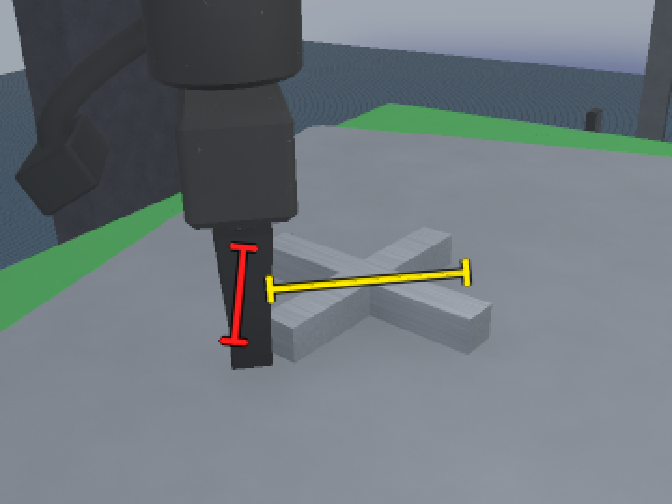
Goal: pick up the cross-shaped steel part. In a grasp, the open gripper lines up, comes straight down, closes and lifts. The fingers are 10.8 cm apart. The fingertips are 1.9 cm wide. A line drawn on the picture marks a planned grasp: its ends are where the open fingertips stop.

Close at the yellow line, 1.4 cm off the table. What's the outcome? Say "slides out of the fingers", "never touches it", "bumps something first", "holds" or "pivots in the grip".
holds
